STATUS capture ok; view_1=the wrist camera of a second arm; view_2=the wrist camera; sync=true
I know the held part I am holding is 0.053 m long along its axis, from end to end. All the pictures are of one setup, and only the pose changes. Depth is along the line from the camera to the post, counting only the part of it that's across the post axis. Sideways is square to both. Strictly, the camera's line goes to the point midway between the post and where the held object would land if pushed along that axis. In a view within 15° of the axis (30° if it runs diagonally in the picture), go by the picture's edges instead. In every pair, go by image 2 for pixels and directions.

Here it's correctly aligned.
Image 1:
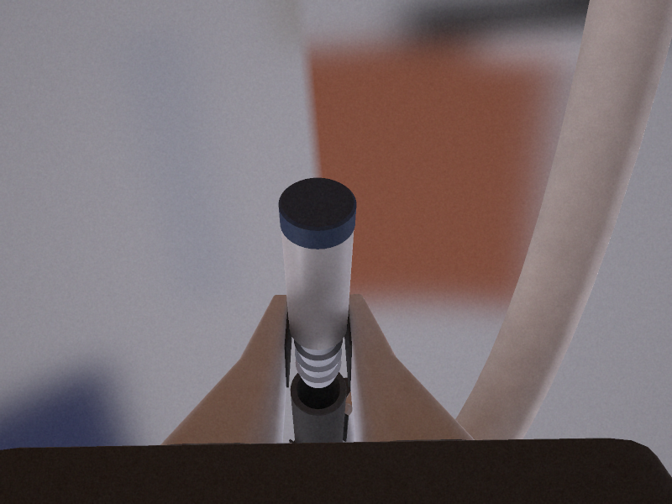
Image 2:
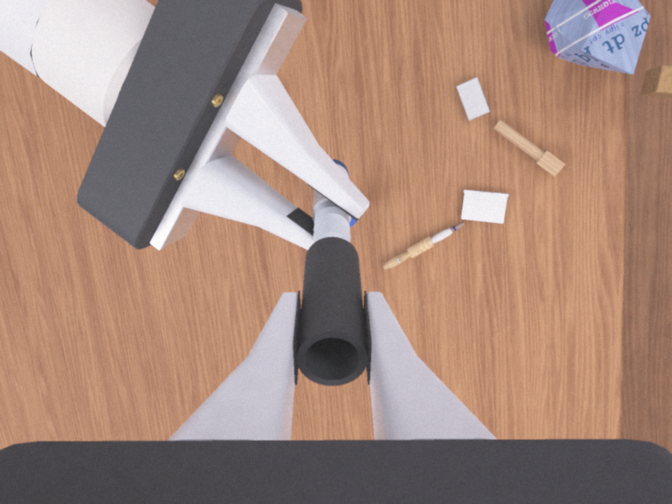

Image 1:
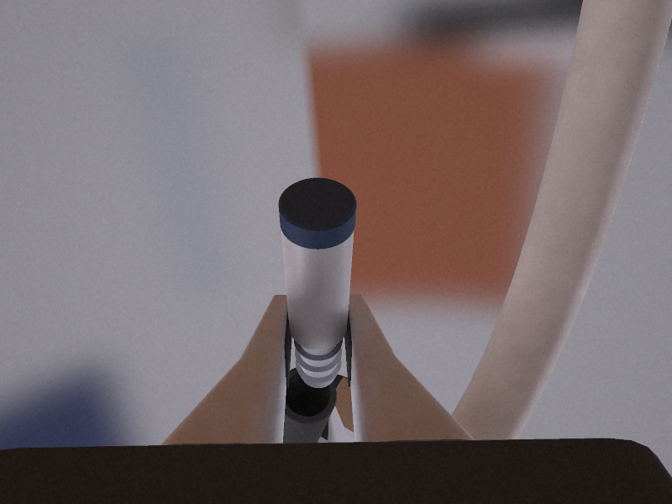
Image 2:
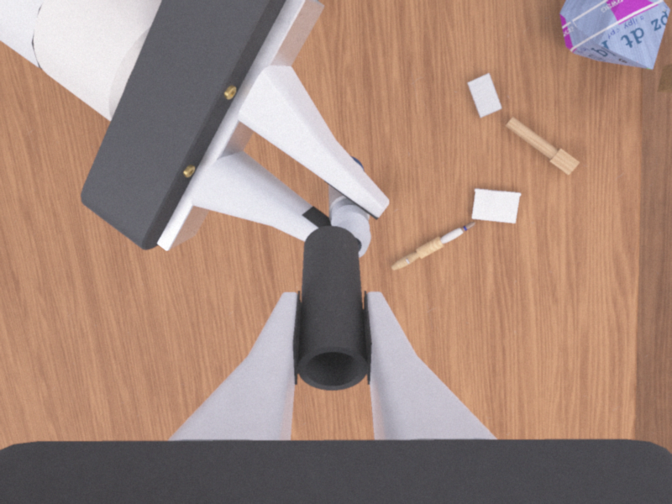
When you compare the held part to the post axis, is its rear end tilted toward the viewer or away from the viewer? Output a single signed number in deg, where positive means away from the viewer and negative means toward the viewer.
10.2
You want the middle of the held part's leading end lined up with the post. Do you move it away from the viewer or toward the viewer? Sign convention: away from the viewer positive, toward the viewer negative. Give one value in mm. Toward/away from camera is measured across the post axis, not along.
1

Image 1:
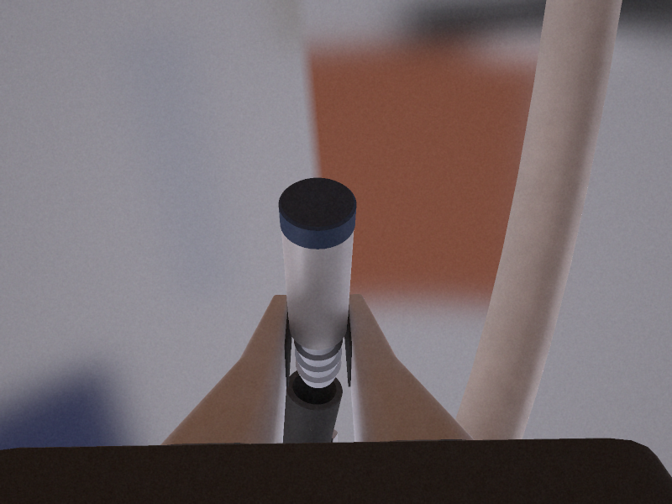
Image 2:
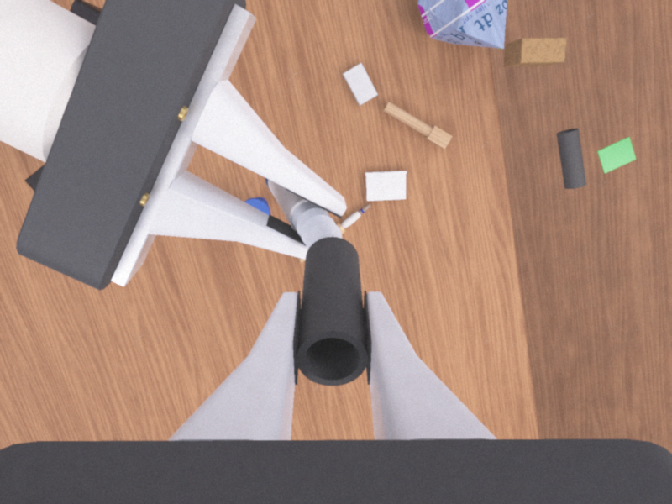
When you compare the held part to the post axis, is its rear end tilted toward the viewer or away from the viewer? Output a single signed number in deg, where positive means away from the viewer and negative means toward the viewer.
-9.5

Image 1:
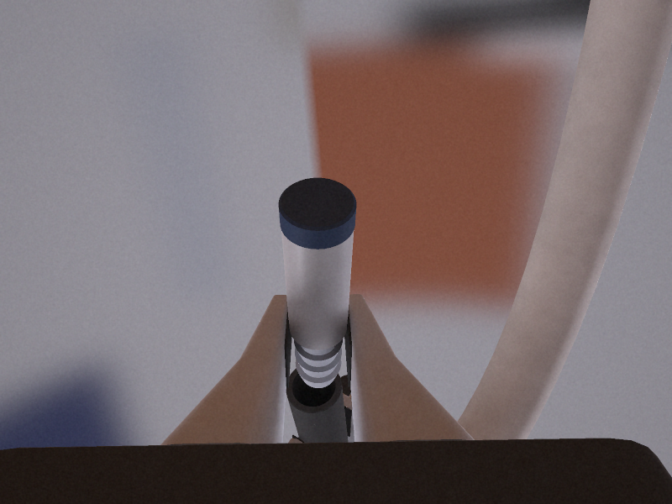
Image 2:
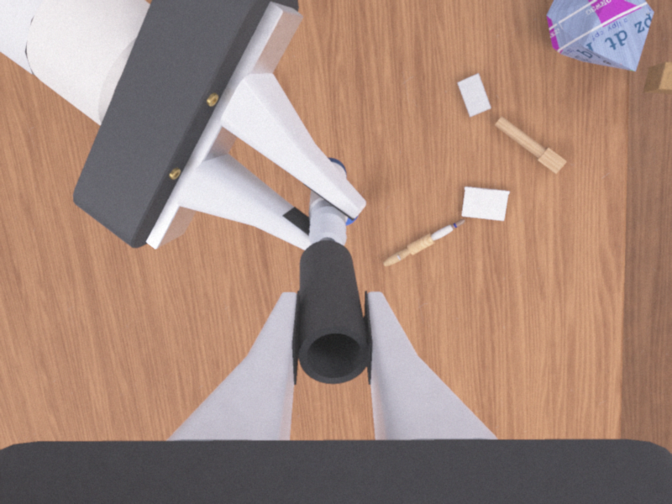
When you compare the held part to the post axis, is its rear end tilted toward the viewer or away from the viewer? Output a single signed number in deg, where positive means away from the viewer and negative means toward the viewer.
-3.6
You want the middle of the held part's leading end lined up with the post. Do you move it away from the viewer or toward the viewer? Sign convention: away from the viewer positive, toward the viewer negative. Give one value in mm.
-2

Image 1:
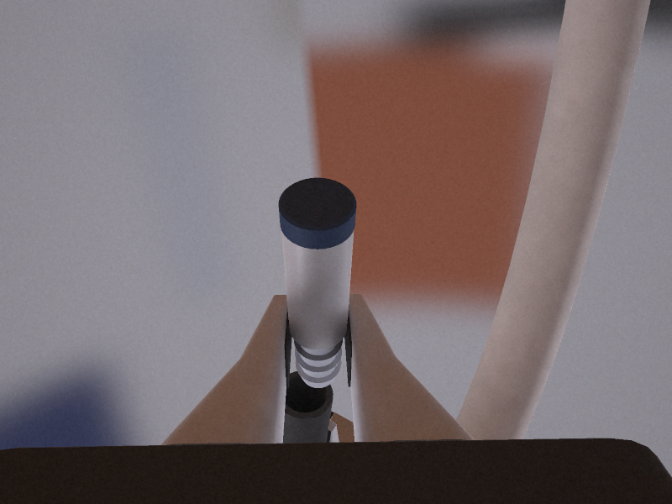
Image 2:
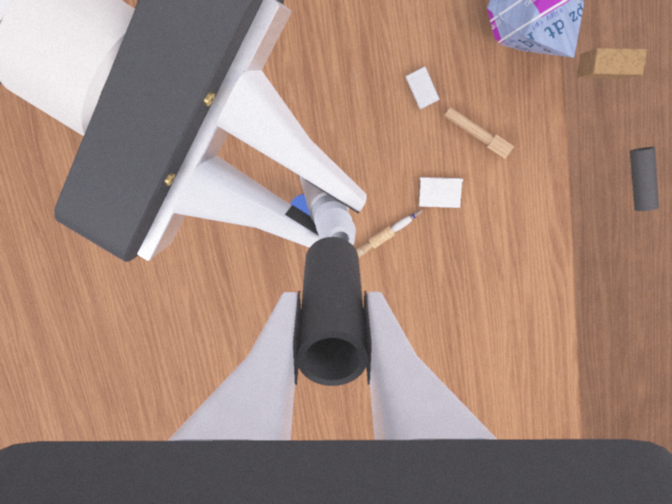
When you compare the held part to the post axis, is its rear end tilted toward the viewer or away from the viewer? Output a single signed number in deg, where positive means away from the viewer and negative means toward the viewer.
-2.8
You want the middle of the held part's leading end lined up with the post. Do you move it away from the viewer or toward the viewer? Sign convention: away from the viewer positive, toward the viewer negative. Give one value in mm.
-1
